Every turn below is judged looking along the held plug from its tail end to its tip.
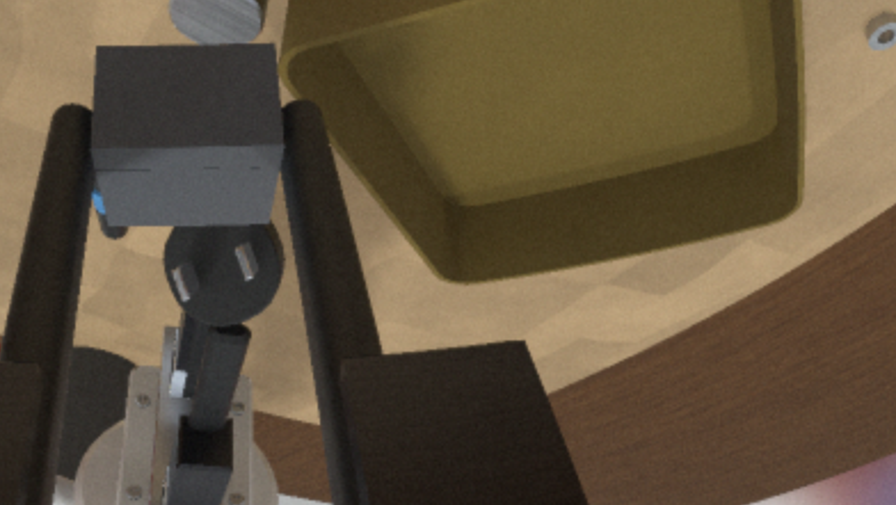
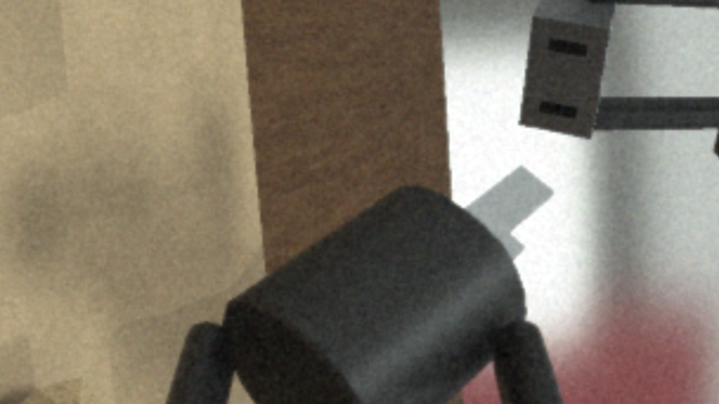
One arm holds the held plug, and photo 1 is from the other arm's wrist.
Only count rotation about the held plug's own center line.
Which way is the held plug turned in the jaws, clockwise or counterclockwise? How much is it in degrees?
Clockwise, 15 degrees
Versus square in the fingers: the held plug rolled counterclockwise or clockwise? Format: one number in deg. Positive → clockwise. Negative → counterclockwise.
15
